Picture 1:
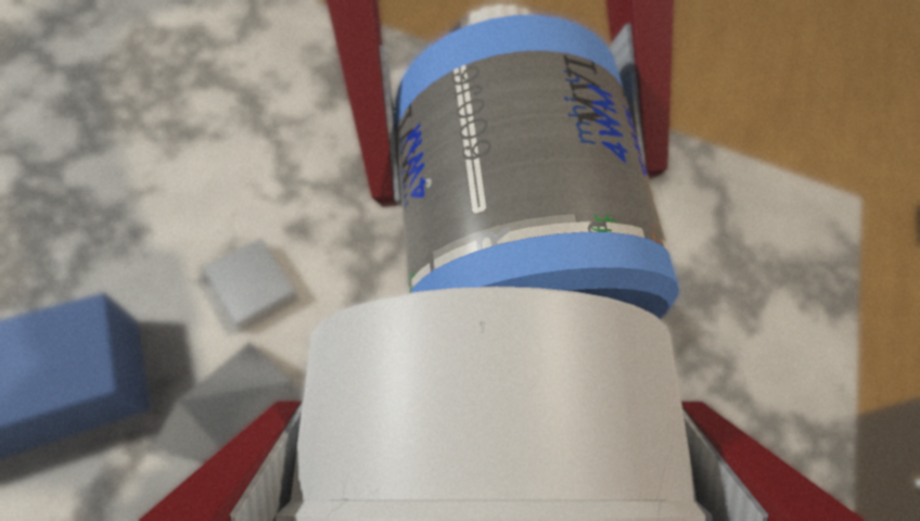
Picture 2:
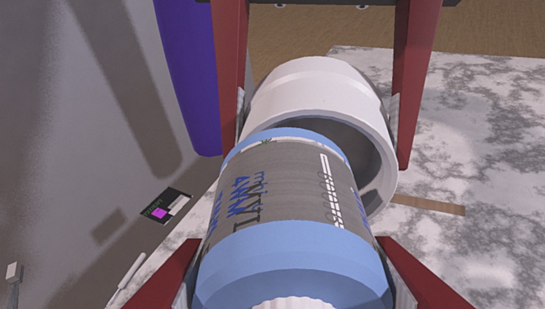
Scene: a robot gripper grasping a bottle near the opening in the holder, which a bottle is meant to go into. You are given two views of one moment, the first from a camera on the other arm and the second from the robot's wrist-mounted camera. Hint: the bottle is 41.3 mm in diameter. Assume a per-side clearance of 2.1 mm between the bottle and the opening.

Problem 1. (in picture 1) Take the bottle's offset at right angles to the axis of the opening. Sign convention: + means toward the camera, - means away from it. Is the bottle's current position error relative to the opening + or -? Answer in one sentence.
The error is +.

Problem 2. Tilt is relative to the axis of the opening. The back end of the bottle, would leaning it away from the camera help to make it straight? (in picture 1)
Yes

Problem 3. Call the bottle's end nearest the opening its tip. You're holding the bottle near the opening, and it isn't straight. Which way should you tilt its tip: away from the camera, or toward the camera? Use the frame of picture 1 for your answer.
toward

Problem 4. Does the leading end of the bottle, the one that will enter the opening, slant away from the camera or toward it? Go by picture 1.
away

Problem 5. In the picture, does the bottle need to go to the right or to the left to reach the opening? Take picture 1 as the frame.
It needs to go to the left.

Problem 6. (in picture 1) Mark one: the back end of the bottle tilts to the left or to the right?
left

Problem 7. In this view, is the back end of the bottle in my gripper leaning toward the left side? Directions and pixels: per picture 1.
Yes

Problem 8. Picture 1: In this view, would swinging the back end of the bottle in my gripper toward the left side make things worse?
Yes
